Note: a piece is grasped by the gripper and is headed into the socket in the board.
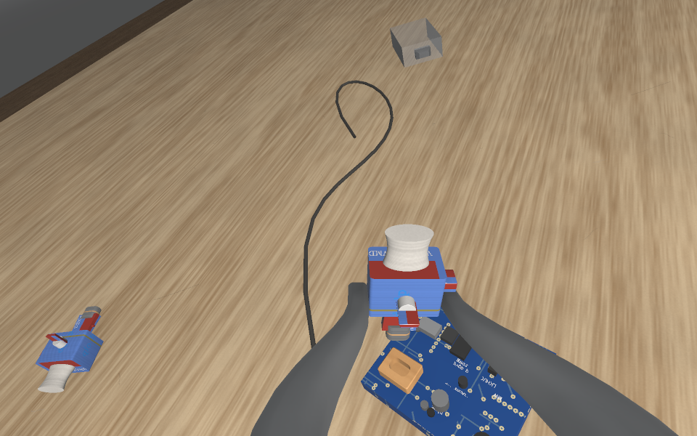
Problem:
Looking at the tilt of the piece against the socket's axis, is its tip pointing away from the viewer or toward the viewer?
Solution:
toward
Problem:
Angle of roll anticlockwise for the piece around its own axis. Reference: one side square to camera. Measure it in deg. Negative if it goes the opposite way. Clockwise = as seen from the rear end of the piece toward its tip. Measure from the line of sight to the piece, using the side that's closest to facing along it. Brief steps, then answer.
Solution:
Across its tip, its midline runs from (386,334) to (408,334)
Square to the camera, that would run from (386,332) to (408,336)
So it's rolled about 11° anticlockwise
So: 11
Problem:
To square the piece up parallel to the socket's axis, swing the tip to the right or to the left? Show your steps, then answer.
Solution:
Tip at (397,334)
50 mm back along its center line: (408,238)
If it were straight, that would be at (375,259)
The difference has a component of 39.2 px to the right
At about 3.12 px/mm, that's 39.2 / 3.12 = 12.6 mm
Its rear end leans asin(12.6 / 50) = 15° that way, so its tip points to the left
So: right
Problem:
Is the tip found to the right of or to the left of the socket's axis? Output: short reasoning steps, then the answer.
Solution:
Tip at (397,334), socket at (399,366)
Gap along the axis ≈ 29.9 mm
Pushed straight in, it lands at (406,365)
Its miss has a component of 7.0 px to the right
Scale that way ≈ 2.19 px/mm
Offset = 7.0 / 2.19 = 3.2 mm
So: right
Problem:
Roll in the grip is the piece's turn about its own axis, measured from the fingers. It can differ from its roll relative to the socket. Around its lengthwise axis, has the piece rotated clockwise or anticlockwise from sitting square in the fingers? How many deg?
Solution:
0 degrees
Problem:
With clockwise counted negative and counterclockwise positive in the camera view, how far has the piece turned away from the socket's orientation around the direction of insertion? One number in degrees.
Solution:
+41°
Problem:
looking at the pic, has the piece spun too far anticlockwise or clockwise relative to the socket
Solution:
anticlockwise
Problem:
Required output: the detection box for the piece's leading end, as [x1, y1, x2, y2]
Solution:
[386, 328, 408, 340]
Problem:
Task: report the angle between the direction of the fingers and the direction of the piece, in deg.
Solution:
65
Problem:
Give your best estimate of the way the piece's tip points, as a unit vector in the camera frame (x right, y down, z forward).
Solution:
[0.00, 0.80, 0.59]
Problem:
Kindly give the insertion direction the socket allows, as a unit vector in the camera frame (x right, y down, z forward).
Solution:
[0.23, 0.68, 0.70]
